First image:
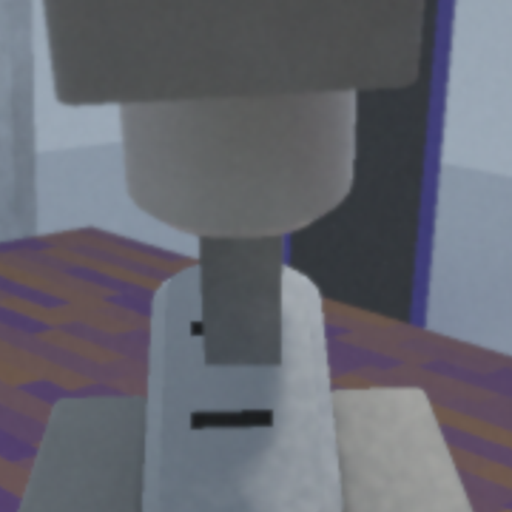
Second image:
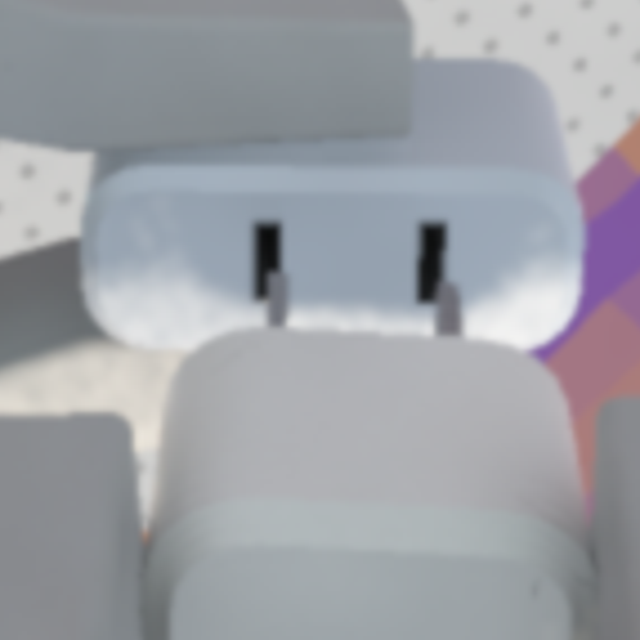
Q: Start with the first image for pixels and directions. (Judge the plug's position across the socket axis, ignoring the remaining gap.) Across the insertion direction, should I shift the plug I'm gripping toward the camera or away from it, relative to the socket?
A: I should shift it toward the camera.
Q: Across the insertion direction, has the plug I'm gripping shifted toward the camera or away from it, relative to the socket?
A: It has shifted away from the camera.
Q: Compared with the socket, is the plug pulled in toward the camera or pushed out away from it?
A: Pushed out
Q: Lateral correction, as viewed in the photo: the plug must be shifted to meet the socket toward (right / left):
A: Left
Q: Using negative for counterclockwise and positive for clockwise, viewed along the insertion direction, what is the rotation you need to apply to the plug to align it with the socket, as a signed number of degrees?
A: -3°
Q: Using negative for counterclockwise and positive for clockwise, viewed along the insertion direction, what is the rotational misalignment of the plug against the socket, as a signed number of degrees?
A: +3°
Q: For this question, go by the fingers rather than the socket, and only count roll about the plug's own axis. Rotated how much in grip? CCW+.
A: -5°
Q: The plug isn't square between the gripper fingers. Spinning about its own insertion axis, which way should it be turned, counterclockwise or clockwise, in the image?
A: counterclockwise
